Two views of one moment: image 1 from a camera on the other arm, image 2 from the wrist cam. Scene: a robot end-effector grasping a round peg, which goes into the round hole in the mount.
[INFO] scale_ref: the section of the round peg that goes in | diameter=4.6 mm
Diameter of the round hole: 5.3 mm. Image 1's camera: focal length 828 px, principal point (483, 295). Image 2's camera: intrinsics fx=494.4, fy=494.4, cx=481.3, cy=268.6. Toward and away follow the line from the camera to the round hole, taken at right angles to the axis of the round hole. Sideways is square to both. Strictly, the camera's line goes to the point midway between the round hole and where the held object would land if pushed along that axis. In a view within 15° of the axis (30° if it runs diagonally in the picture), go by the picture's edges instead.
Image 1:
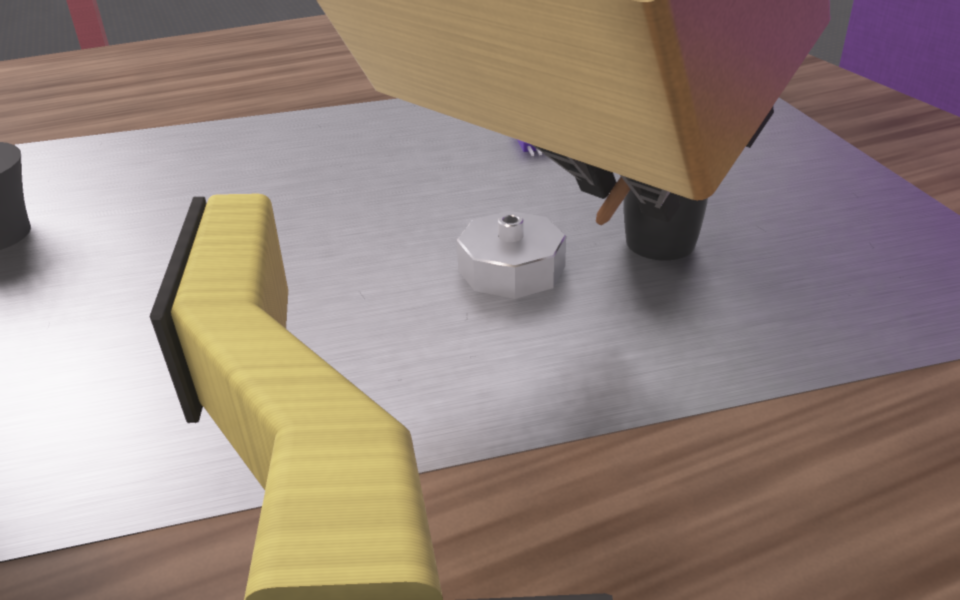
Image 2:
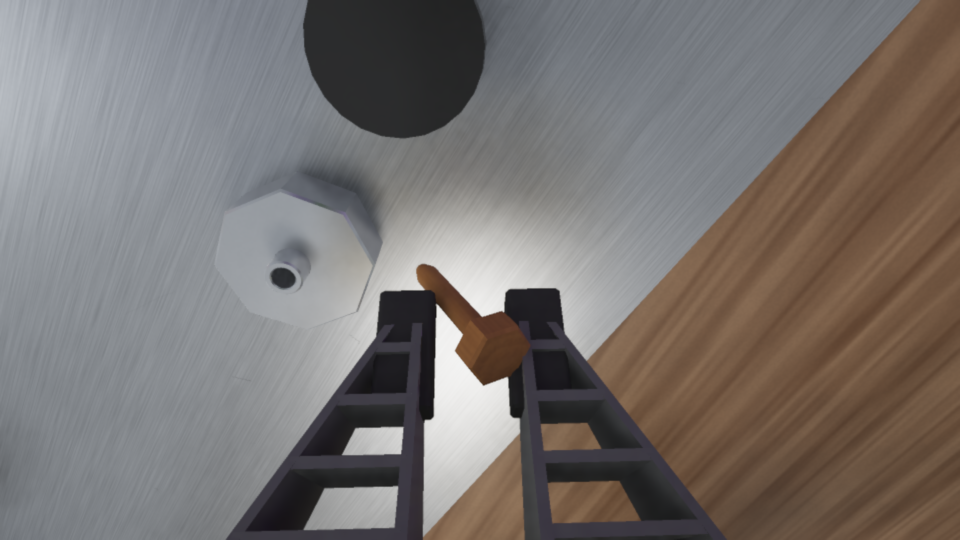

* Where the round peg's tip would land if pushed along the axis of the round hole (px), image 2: (425, 252)
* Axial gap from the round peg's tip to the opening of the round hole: 8.0 mm
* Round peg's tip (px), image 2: (422, 269)
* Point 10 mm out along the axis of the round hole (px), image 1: (510, 192)
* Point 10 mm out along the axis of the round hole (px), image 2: (267, 303)
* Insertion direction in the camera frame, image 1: [0.03, 0.82, 0.57]
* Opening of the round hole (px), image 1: (510, 219)
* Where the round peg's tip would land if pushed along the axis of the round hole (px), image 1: (598, 243)
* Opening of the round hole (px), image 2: (283, 278)
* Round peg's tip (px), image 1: (599, 221)
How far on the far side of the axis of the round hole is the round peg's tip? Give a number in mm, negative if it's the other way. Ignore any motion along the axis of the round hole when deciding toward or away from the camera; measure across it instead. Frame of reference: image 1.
-14.8
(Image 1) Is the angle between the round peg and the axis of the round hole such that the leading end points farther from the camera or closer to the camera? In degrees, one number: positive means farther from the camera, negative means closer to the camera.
+18
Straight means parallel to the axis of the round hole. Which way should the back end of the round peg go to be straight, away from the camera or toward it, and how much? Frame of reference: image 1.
Away from the camera, 18 degrees.
